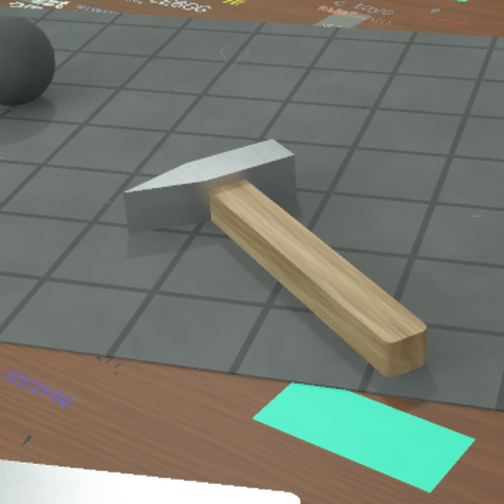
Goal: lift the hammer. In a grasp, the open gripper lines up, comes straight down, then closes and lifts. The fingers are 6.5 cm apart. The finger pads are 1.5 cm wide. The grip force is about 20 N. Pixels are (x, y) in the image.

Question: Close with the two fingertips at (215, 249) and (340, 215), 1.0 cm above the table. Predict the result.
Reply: It's held firmly, and lifts cleanly.
